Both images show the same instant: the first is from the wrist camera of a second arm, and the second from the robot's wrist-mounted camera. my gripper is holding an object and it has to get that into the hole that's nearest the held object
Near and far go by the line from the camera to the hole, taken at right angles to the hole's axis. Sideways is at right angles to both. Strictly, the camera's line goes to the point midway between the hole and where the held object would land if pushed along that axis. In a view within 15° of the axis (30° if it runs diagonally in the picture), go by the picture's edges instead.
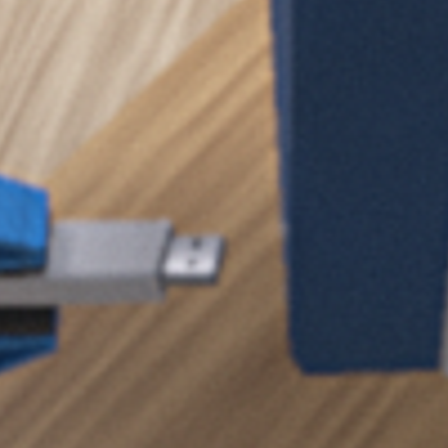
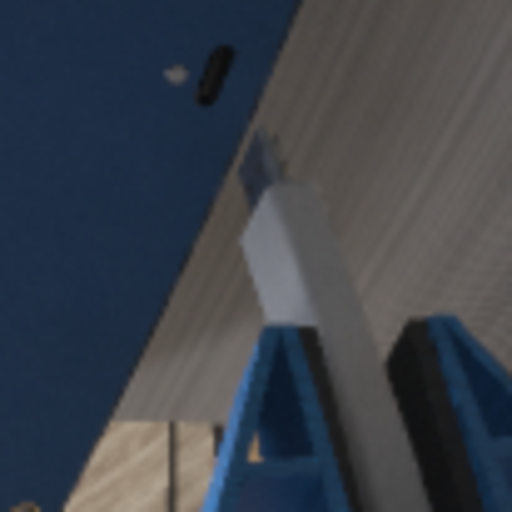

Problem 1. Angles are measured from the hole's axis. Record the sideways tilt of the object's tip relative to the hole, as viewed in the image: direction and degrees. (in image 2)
Left, 4°
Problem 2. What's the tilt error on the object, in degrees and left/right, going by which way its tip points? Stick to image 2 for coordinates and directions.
4° left
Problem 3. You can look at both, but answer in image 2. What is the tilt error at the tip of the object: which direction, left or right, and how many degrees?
Left, 4°
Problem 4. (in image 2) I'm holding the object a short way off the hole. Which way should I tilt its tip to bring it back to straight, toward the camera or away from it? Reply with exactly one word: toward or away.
away
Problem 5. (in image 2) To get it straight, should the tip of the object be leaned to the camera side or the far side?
Lean it 13° to the far side.
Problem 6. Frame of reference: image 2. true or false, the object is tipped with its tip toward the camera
true
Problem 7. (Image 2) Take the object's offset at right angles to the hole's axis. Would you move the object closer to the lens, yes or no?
Yes
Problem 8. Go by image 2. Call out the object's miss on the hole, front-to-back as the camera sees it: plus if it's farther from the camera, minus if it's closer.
+3.7 mm
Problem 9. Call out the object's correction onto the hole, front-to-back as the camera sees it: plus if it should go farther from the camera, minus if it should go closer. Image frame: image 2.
-3.7 mm
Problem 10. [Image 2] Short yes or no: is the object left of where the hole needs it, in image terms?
No
